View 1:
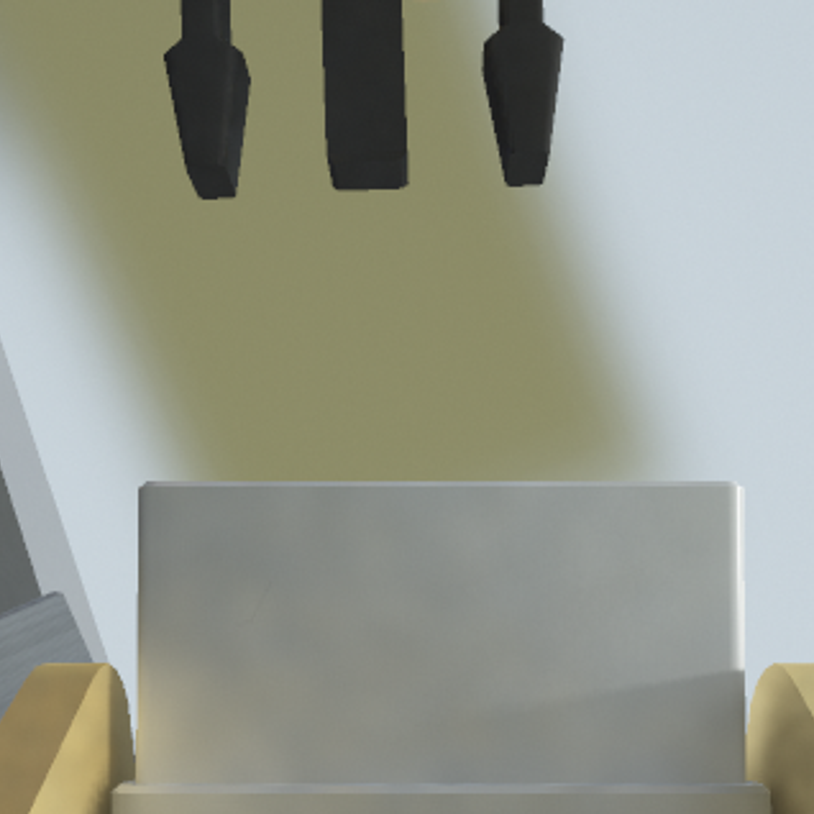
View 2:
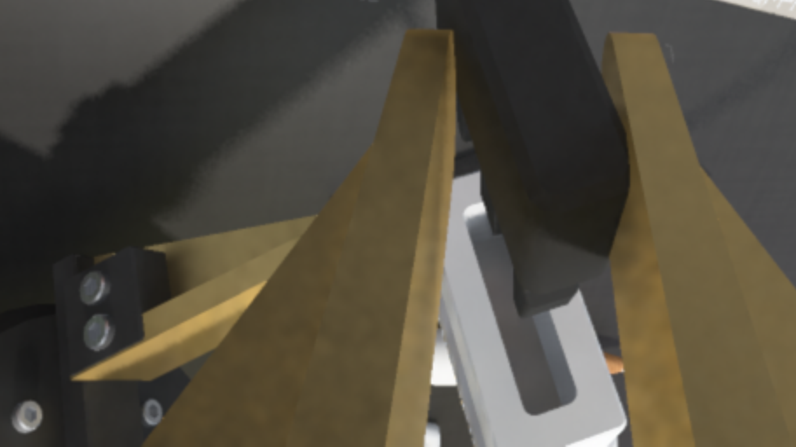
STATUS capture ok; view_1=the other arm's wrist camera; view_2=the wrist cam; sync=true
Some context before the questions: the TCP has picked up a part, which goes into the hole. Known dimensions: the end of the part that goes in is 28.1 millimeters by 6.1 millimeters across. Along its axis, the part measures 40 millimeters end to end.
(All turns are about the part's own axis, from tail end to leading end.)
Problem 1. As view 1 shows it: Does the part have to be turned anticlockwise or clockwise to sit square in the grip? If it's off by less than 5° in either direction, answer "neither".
anticlockwise
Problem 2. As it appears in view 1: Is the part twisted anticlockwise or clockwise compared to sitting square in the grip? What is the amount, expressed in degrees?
clockwise, 19°
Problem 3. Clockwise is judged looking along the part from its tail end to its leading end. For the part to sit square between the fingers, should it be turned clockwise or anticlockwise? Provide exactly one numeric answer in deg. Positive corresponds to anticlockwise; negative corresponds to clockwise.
-19
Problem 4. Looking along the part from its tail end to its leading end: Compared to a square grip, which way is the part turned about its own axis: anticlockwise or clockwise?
anticlockwise
